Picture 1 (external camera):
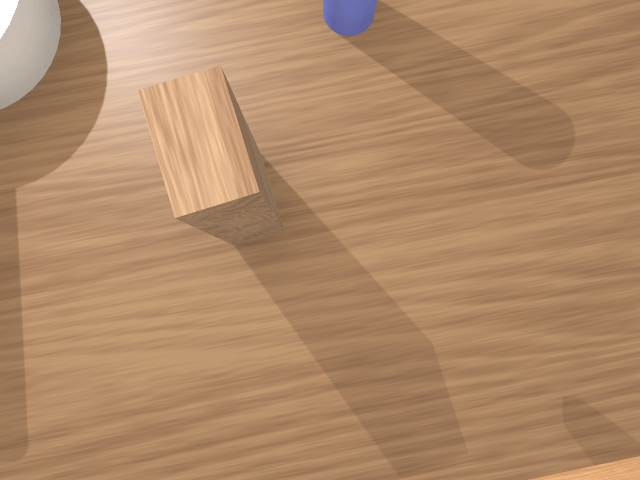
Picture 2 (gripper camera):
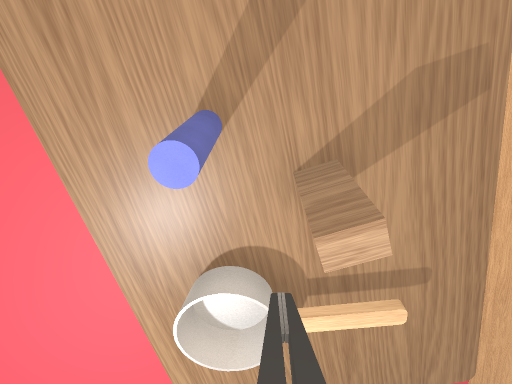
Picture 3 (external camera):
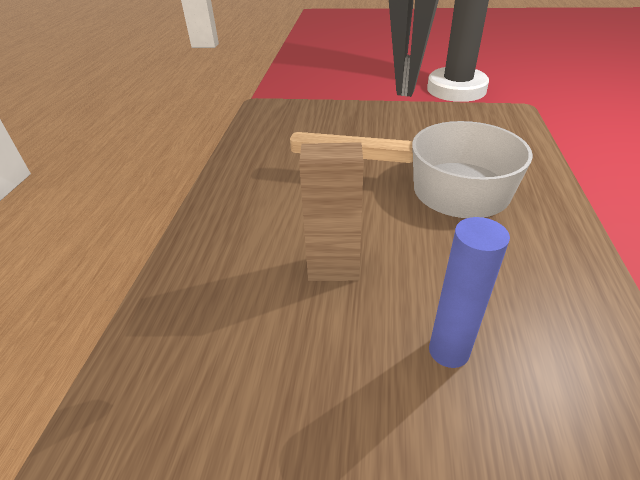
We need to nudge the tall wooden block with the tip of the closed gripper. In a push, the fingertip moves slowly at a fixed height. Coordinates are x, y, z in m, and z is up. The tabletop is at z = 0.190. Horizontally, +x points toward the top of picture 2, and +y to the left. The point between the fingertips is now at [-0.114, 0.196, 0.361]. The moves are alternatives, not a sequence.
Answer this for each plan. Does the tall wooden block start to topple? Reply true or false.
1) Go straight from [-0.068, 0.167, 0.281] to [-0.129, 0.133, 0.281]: true
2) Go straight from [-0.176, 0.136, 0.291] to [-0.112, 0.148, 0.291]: true
